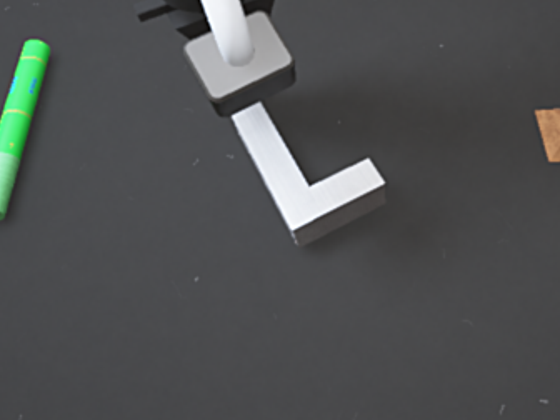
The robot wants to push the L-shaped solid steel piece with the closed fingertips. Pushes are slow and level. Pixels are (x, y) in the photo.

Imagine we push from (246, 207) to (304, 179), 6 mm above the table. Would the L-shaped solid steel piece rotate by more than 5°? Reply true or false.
false
